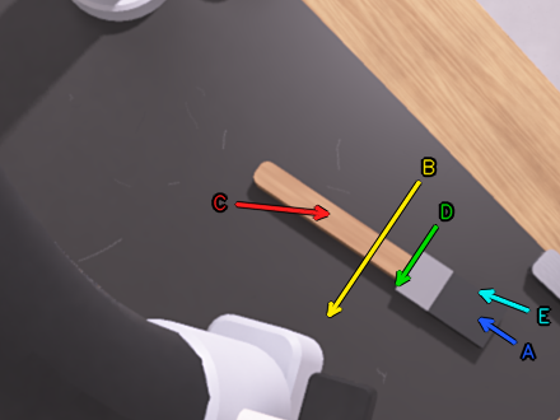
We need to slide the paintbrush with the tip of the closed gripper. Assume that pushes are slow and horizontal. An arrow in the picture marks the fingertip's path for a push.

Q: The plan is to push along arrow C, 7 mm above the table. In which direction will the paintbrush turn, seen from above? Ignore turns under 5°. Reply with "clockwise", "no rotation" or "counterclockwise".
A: clockwise
